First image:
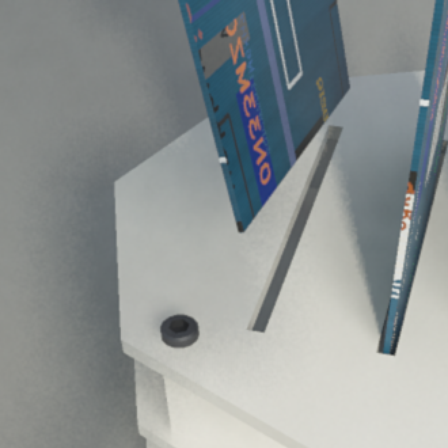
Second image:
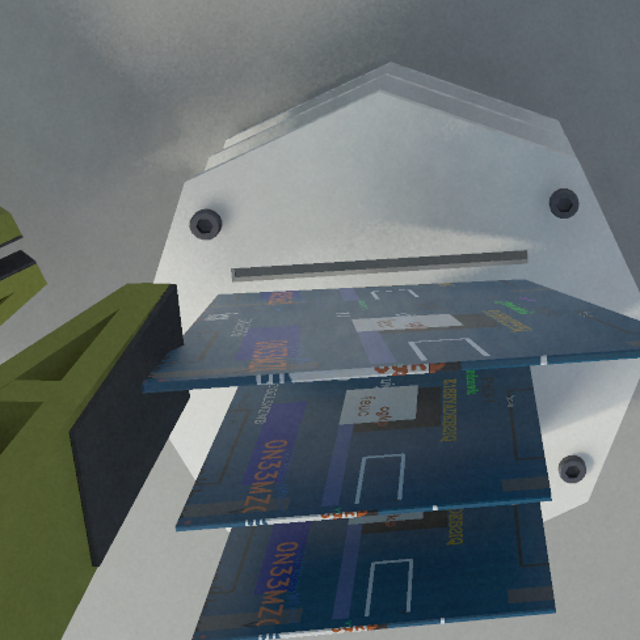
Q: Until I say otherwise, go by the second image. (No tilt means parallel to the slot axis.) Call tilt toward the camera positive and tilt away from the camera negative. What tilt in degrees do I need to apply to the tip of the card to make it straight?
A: +18°
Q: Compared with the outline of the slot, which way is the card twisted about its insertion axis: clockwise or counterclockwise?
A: It's twisted clockwise.
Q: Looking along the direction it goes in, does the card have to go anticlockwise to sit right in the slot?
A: Yes
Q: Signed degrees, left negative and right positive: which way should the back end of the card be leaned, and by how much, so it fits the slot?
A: -5°
